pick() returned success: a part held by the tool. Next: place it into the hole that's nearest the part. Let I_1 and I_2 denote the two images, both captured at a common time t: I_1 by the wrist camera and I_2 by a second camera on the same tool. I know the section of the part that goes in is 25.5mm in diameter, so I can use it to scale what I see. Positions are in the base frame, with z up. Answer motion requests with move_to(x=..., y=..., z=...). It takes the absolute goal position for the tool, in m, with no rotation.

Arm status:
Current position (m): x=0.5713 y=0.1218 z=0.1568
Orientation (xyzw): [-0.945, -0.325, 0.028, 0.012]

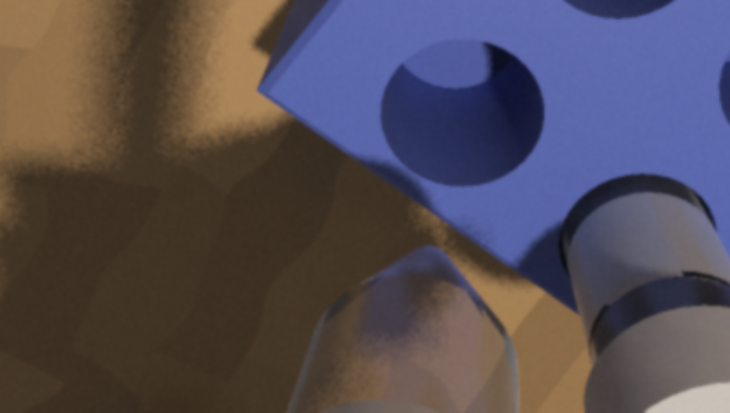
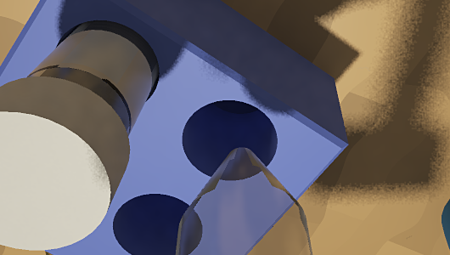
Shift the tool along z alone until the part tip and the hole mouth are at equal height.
move_to(x=0.5713, y=0.1218, z=0.1317)
